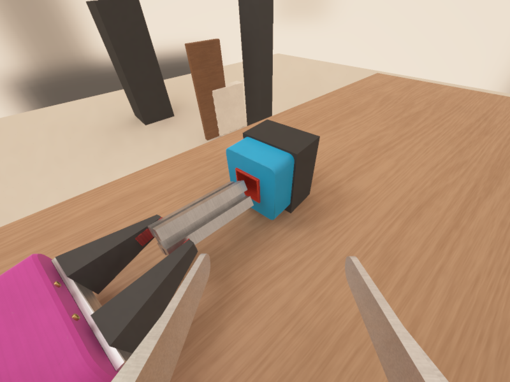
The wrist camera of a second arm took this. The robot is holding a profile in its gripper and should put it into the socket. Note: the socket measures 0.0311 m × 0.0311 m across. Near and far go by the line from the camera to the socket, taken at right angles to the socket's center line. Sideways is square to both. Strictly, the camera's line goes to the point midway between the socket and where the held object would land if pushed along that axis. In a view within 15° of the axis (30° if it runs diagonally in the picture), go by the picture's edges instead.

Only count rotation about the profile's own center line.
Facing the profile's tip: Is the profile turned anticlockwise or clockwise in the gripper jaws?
Clockwise
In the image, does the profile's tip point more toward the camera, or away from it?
Away
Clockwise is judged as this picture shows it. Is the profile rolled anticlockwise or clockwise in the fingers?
Anticlockwise
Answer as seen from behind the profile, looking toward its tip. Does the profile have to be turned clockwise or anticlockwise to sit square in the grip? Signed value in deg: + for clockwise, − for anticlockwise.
+31
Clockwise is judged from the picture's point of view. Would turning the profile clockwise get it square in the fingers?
Yes
